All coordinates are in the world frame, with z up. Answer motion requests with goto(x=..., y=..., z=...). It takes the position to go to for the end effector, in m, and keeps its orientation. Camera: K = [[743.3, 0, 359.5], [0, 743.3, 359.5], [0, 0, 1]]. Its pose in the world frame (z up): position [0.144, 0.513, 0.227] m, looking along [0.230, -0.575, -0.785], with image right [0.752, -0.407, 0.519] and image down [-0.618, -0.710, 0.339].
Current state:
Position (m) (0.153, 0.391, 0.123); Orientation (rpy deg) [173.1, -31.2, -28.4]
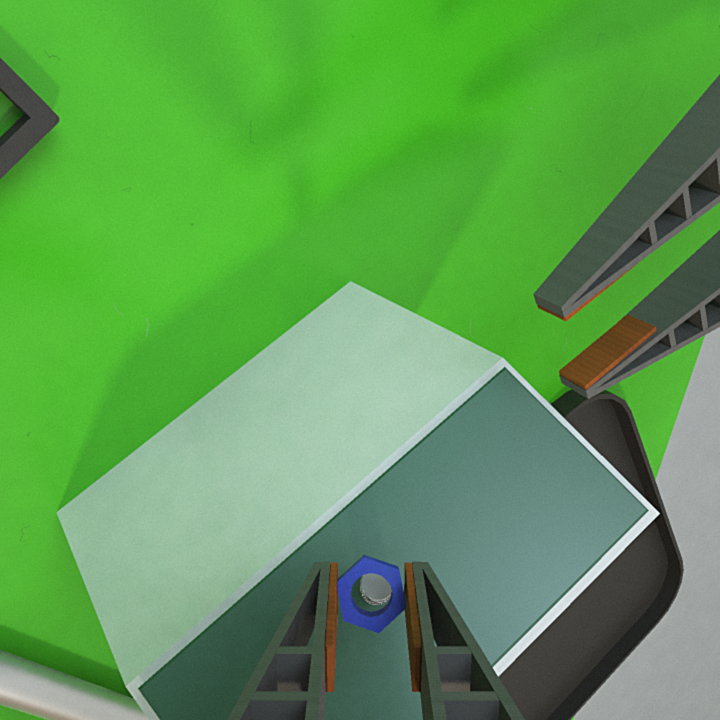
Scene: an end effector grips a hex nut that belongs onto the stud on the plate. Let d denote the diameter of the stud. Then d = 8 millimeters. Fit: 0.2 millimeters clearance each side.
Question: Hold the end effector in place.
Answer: goto(x=0.153, y=0.391, z=0.123)
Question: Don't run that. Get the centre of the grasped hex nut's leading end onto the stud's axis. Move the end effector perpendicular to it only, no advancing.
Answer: goto(x=0.156, y=0.391, z=0.123)
